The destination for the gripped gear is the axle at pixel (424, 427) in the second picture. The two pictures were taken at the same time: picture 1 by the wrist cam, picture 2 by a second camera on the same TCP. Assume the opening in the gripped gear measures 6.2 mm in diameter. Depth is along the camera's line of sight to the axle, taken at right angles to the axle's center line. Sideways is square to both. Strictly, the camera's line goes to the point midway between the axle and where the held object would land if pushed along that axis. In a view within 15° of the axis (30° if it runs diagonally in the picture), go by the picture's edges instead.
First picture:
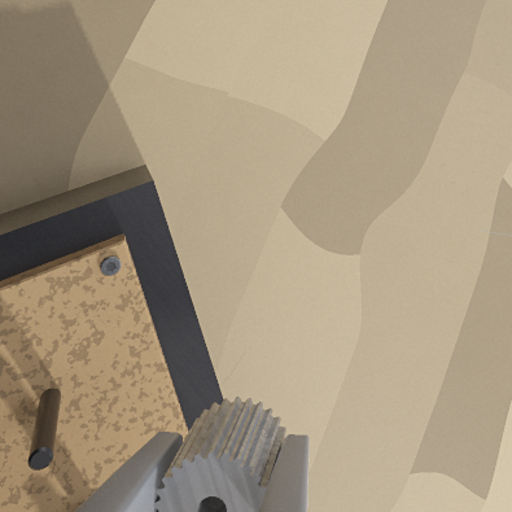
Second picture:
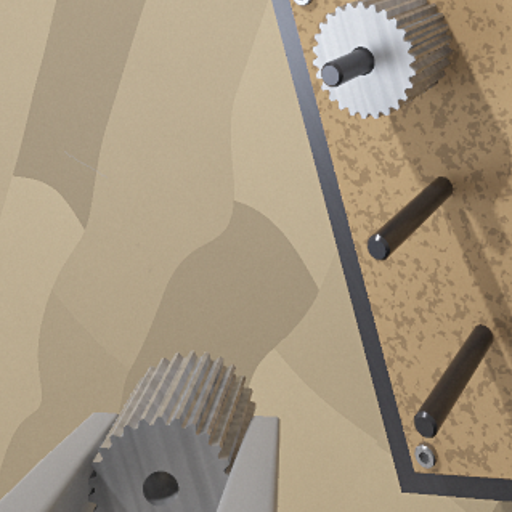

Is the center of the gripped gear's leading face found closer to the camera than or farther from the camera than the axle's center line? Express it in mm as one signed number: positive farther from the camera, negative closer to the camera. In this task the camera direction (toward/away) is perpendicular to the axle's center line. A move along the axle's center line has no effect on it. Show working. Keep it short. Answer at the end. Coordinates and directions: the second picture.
The second picture: leading end at (193, 413), axle at (424, 427)
The first picture: leading end at (238, 447), axle at (40, 460)
Let g be the gap along the axis, d the offset away from the second picture's camera, and s the offset to the right in the second picture
s ≈ -34.2 mm
In the second picture it looks 26.1 mm out along the axis: 0.7 g + 0.7 d + 0.1 s = 26.1
In the first picture it looks 3.2 mm out along the axis: 0.47 g - 0.77 d - 0.44 s = 3.2
Solving: g = 16.6 mm, d = 25.5 mm
So: 25.5
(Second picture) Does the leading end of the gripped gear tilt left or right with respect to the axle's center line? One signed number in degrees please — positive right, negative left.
-19
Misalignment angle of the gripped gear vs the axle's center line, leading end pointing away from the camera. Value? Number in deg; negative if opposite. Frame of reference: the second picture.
20
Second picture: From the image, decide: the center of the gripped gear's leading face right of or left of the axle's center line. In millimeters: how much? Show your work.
Leading end at (193, 413), axle at (424, 427)
Gap along the axis ≈ 16.6 mm
Pushed straight on, it lands at (247, 363)
Its miss has a component of 177.0 px left
Scale that way ≈ 5.18 px/mm
Offset = 177.0 / 5.18 = 34.2 mm
So: 34.2 mm left
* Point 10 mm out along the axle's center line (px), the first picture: (36, 485)
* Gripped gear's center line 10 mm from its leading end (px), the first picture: (226, 477)
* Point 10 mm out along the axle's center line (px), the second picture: (400, 464)
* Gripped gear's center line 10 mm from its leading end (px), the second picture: (177, 448)
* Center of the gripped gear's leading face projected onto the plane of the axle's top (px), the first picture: (226, 413)
